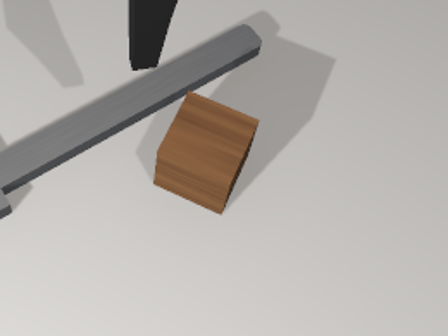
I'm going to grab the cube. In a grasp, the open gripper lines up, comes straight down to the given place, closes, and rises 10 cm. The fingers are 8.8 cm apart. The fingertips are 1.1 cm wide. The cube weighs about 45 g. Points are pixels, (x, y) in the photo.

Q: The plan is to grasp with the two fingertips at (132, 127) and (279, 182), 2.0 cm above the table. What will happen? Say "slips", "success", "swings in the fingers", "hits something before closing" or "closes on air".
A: success
